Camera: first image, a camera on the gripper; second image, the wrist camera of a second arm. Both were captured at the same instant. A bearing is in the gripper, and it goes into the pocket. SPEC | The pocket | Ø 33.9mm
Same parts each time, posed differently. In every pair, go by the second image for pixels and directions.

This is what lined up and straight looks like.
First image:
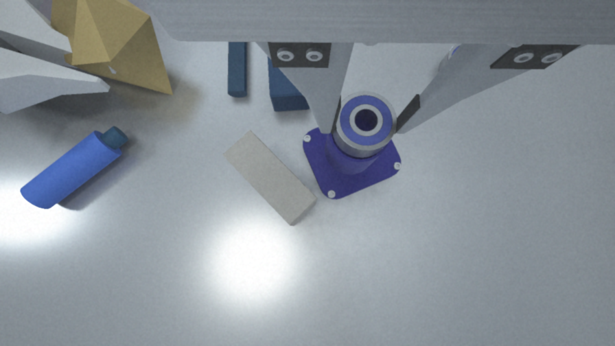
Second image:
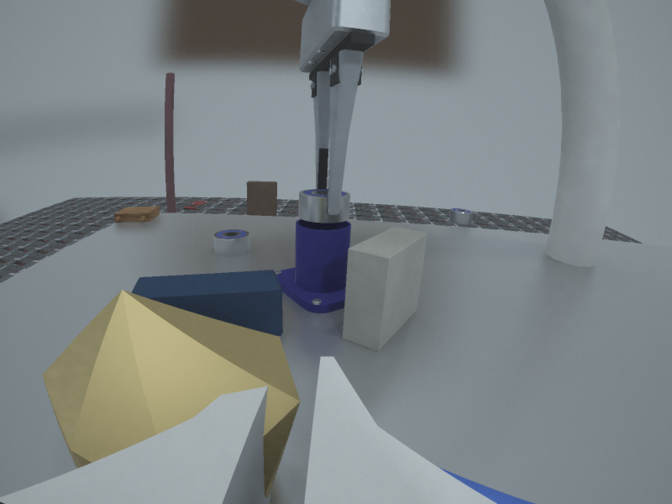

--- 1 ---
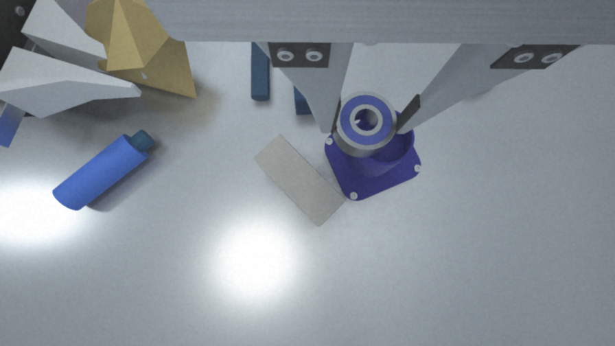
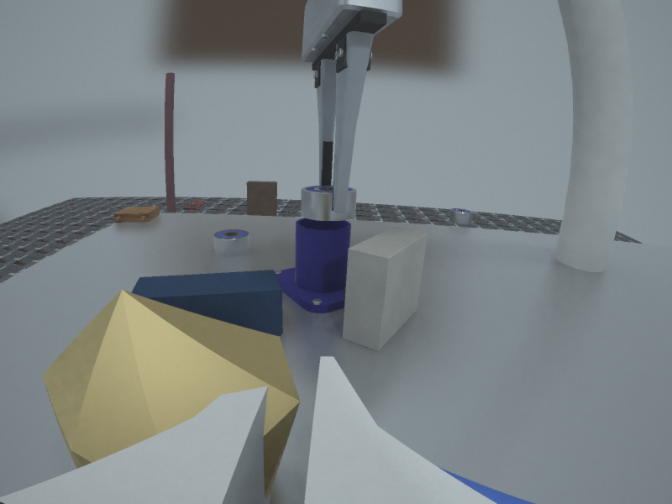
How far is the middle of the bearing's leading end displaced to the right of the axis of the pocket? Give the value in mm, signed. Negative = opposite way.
3.0
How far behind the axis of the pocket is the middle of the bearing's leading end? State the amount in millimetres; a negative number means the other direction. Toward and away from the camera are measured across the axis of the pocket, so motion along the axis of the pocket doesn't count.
-16.8
